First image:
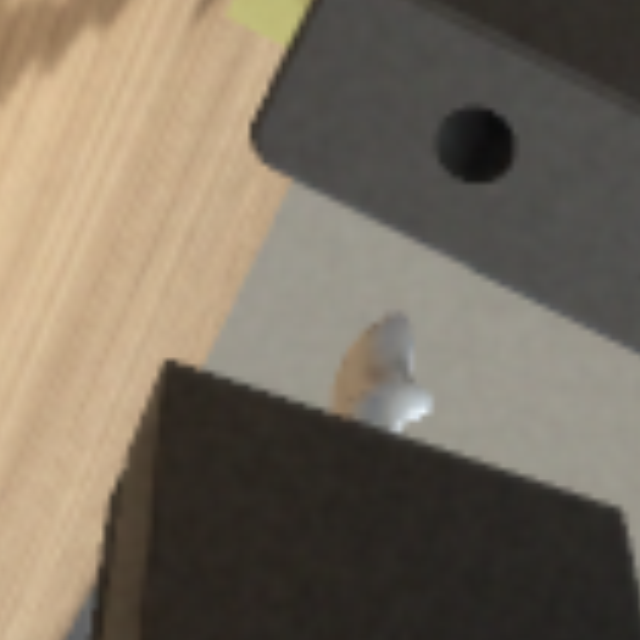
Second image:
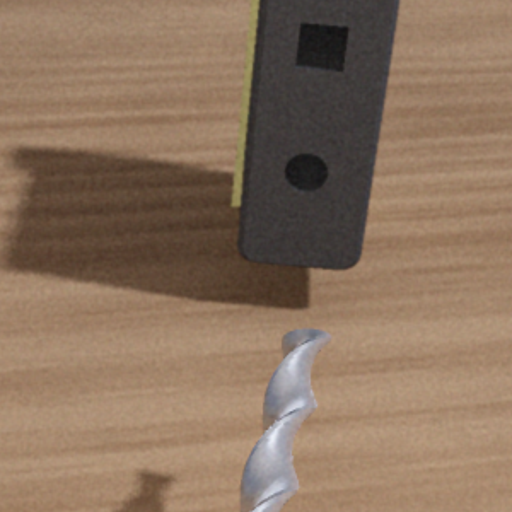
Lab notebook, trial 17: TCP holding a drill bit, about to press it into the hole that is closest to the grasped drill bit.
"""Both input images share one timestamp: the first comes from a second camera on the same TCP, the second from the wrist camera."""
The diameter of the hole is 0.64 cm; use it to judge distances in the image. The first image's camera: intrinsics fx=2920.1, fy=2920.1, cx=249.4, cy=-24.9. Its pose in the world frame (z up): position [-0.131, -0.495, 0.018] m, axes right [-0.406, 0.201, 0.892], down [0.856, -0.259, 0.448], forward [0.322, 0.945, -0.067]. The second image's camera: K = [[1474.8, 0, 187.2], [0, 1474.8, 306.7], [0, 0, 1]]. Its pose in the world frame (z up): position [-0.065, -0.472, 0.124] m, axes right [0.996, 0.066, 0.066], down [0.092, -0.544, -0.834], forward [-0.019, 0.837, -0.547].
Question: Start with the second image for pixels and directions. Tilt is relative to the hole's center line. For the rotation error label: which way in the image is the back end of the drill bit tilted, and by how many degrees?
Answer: Left, 7°

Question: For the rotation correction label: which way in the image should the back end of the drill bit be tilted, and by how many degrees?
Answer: Right, 7°

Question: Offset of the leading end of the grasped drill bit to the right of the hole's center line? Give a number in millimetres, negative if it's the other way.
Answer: 0.0

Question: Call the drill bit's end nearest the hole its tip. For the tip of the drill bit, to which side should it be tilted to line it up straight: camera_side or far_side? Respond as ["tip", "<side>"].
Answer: ["tip", "camera_side"]

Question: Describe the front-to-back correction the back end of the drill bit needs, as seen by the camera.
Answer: Leaning away from the camera
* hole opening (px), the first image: [475, 145]
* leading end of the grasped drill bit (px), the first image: [390, 357]
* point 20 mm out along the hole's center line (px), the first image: [439, 233]
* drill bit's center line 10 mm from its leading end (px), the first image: [380, 405]
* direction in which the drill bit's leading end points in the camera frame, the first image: [0.11, -0.16, 0.98]
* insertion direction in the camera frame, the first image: [0.20, -0.26, 0.94]
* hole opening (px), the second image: [306, 173]
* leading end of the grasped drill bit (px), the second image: [306, 338]
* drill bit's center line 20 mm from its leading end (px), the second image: [283, 431]
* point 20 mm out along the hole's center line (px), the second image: [306, 242]
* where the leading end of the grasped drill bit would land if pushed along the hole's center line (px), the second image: [306, 172]
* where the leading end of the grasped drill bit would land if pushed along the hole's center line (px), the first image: [476, 146]
